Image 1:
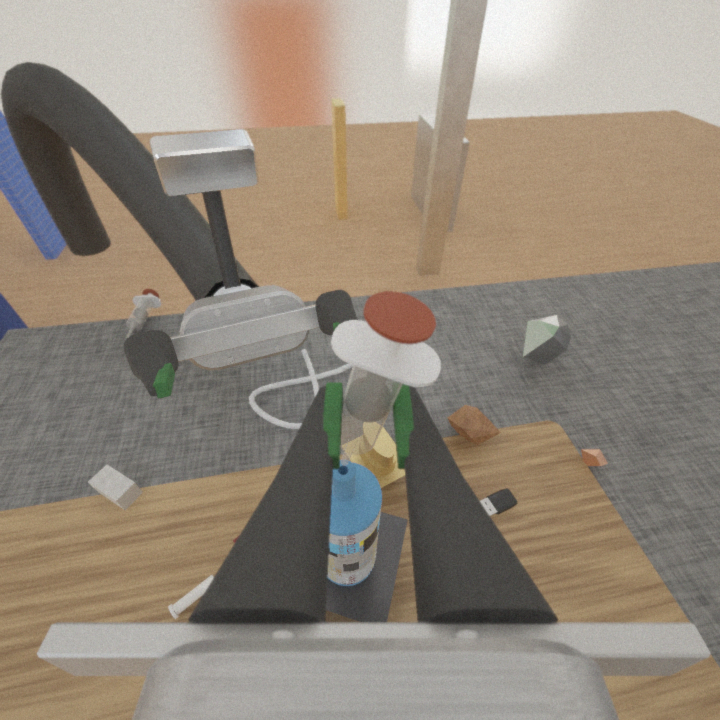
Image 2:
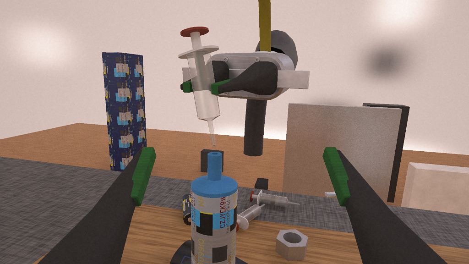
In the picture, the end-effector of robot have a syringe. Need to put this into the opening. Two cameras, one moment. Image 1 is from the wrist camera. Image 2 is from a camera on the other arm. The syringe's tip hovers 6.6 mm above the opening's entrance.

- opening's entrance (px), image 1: [343, 470]
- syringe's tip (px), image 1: [344, 462]
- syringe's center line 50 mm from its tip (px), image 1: [370, 394]
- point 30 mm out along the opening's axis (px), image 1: [341, 433]
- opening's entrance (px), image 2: [214, 153]
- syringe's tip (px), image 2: [214, 145]
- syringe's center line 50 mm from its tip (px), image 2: [203, 81]
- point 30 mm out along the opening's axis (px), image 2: [215, 116]
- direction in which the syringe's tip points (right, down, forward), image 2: [0.16, 0.98, 0.12]
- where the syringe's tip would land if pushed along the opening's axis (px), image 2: [214, 153]
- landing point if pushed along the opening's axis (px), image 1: [344, 469]

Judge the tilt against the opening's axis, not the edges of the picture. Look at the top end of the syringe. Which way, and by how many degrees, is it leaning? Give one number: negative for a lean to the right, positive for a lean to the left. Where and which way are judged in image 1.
-12°

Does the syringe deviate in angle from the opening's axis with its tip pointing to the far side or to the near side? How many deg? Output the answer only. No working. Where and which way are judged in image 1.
far side, 2 degrees

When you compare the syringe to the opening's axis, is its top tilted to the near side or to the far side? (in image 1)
near side

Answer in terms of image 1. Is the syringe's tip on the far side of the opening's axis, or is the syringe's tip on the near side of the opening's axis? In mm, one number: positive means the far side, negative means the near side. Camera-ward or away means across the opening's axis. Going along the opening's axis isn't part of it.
0.2

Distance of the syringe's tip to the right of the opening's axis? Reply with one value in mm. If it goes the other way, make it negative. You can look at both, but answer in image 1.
0.6

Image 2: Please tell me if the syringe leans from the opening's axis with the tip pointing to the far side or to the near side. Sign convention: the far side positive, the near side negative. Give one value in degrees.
-6

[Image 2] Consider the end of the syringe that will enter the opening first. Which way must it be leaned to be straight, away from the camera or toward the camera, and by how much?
Away from the camera, 6°
